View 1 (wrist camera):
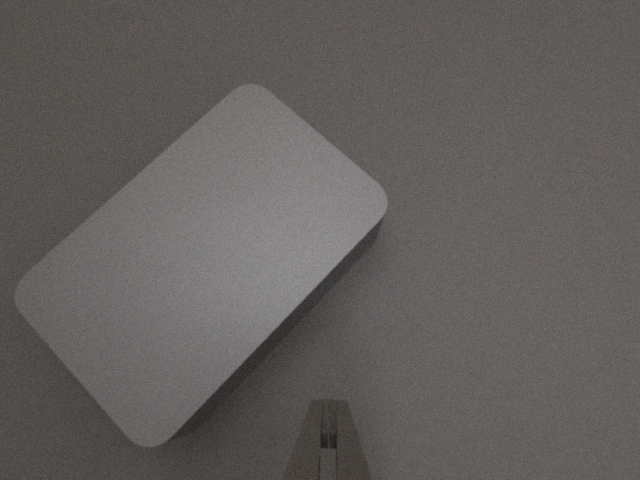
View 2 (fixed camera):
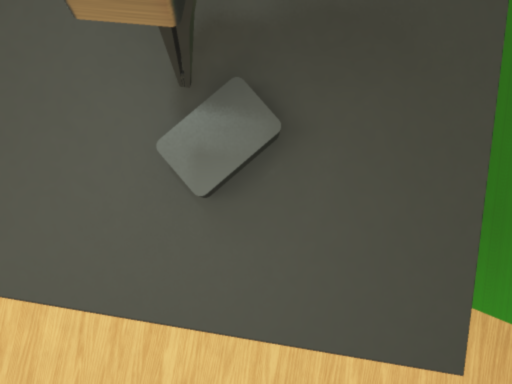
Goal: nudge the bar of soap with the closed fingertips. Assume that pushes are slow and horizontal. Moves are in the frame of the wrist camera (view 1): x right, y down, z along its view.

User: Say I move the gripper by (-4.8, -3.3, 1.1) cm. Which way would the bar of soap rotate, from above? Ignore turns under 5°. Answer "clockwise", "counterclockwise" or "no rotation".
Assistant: clockwise
